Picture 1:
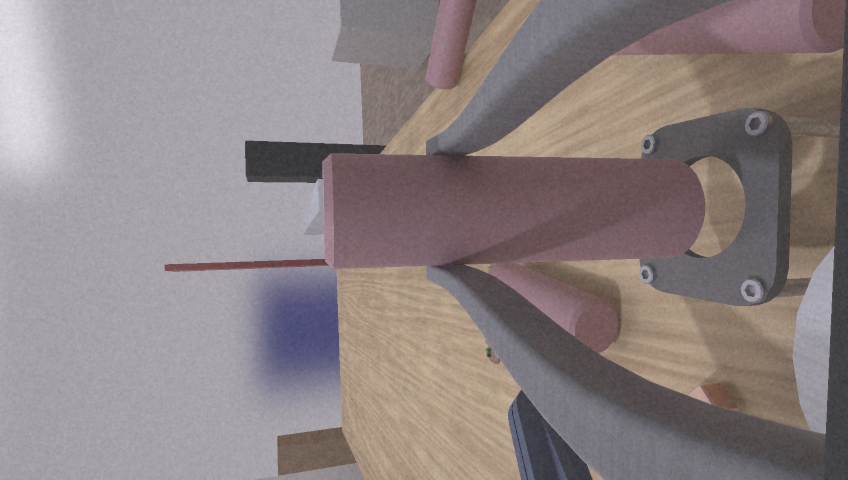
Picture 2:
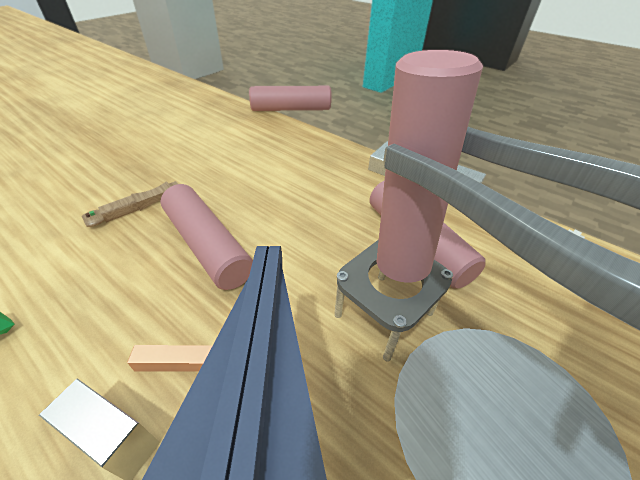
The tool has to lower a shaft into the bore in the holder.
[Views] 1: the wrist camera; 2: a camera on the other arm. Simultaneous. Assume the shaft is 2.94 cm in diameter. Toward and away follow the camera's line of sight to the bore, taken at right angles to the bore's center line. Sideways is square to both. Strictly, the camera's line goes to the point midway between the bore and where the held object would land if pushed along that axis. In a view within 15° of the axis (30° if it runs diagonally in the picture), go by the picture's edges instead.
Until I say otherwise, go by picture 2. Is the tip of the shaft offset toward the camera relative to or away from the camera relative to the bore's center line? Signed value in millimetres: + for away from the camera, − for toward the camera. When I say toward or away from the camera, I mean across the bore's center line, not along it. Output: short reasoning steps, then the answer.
Picture 2: tip at [403, 264], bore at [395, 276]
Picture 1: tip at [673, 208], bore at [698, 207]
Let g be the gap along the axis, d the offset away from picture 2's camera, and s the offset to the right in picture 2
s ≈ 2.2 mm
In picture 2 it looks 7.1 mm out along the axis: 0.66 g + 0.75 d - 0.01 s = 7.1
In picture 1 it looks 0.4 mm across the axis (down is positive): -0.91 d - 0.42 s = 0.4
Solving: g = 12.4 mm, d = -1.5 mm
=> -1.5
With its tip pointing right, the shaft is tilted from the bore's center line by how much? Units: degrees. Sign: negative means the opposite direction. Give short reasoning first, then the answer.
Tip at [403, 264]
50 mm back along its center line: [416, 186]
If it were straight, that would be at [425, 190]
The difference has a component of 9.7 px left
At about 2.31 px/mm, that's 9.7 / 2.31 = 4.2 mm
Its back end leans asin(4.2 / 50) = 5° that way, so its tip points right
=> +5
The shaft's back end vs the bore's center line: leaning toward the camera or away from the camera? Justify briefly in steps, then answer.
Tip at [403, 264]
50 mm back along its center line: [416, 186]
If it were straight, that would be at [425, 190]
The difference has a component of 2.3 px away from the camera
At about 1.28 px/mm, that's 2.3 / 1.28 = 1.8 mm
Its back end leans asin(1.8 / 50) = 2° that way, so its tip points toward the camera
=> away
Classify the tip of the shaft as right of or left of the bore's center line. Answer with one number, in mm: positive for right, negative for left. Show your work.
Tip at [403, 264], bore at [395, 276]
Gap along the axis ≈ 12.6 mm
Pushed straight in, it lands at [399, 279]
Its miss has a component of 4.0 px right
Scale that way ≈ 1.79 px/mm
Offset = 4.0 / 1.79 = 2.2 mm
=> +2.2
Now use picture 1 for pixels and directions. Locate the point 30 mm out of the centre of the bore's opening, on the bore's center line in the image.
[619, 207]
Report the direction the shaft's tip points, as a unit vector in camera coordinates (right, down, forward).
[0.98, -0.02, 0.22]
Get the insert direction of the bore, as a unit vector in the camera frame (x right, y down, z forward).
[0.95, -0.03, 0.31]
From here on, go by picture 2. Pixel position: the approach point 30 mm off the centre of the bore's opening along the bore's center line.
[406, 239]
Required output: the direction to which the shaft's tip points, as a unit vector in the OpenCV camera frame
[0.05, 0.76, 0.65]
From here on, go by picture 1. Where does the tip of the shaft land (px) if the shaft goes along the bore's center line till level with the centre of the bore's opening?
[705, 208]
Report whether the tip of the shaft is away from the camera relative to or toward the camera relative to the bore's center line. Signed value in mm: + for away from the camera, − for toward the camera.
-2.6
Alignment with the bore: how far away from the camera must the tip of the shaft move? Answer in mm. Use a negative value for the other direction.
+2.6
